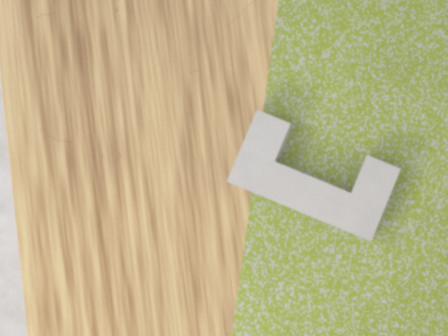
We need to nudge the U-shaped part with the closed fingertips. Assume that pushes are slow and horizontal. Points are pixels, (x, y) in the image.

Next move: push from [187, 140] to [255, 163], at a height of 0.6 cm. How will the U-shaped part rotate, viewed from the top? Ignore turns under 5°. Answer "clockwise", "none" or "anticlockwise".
none
